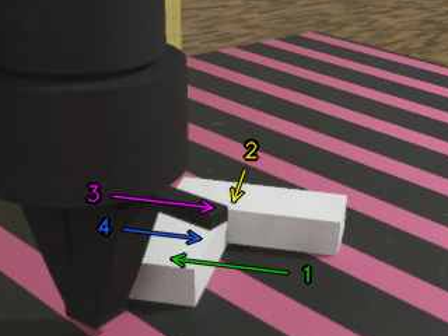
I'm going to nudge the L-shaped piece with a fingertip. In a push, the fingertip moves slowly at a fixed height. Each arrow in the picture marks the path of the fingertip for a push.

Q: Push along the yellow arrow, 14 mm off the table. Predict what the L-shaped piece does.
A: It slides along with almost no turn.

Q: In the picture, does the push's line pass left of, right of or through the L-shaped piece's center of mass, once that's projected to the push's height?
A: Through it

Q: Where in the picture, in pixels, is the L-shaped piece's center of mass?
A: (228, 228)

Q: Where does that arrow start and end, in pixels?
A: From (244, 169) to (233, 201)
